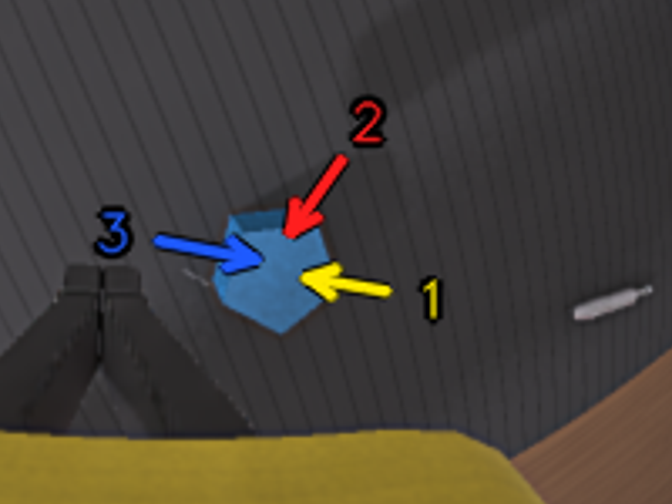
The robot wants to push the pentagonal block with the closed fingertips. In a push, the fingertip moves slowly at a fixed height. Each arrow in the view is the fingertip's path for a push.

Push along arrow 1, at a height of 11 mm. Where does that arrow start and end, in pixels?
From [386, 291] to [307, 277]

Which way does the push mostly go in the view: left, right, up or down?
left

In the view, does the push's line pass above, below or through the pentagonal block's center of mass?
Through it

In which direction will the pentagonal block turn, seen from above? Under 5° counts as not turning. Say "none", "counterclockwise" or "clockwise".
none
